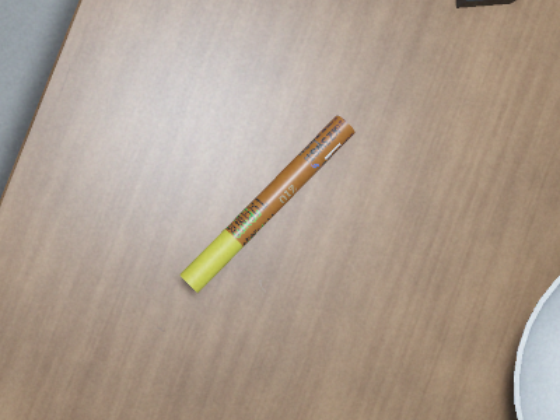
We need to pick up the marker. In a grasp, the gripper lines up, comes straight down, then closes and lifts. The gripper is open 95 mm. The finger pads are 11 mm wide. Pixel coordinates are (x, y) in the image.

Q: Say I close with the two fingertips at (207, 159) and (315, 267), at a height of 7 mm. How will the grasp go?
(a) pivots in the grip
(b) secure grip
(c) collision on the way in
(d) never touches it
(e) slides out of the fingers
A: b
